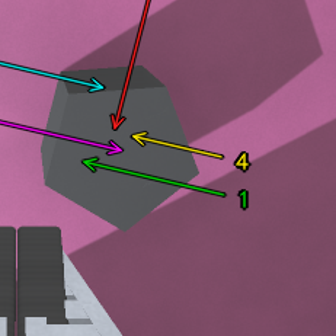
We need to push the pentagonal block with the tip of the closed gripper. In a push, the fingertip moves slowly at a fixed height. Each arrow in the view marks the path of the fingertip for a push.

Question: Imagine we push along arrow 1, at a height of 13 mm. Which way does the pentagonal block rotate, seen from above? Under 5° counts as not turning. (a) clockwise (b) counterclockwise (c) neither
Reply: a
